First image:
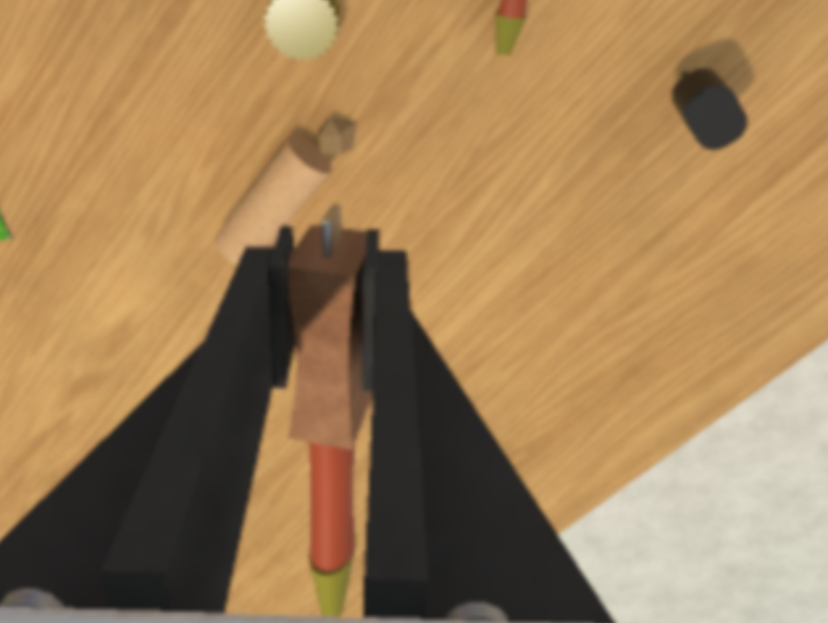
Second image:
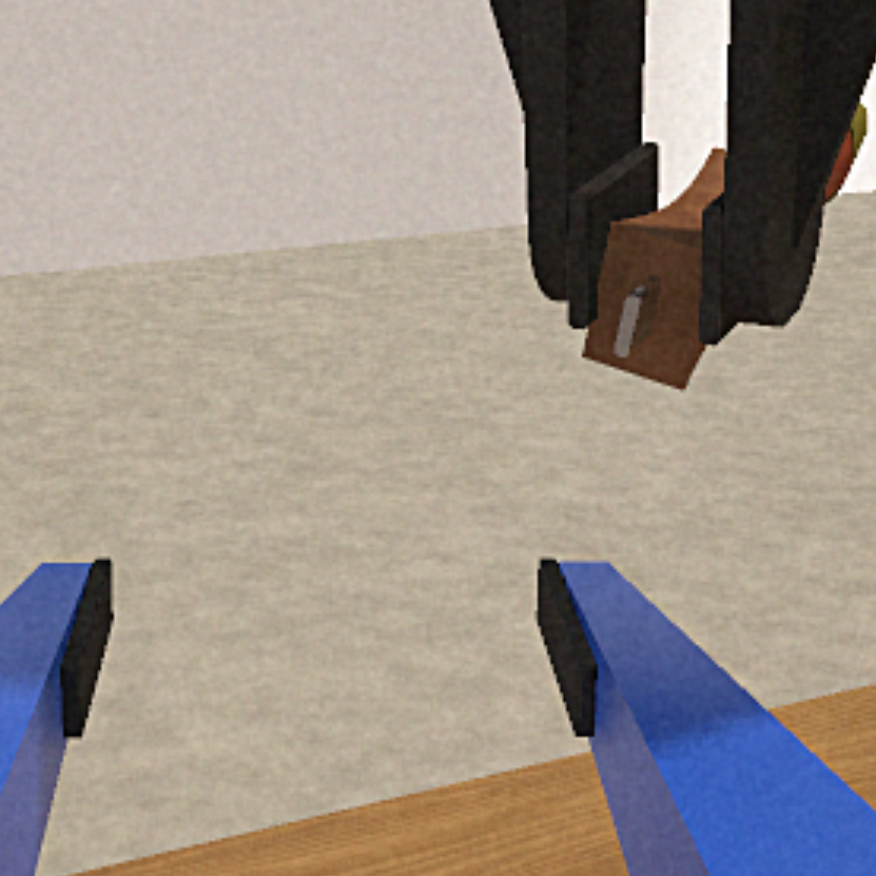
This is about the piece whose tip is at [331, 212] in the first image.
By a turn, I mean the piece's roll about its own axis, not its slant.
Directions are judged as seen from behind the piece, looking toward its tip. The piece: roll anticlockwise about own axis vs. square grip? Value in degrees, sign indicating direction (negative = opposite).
12
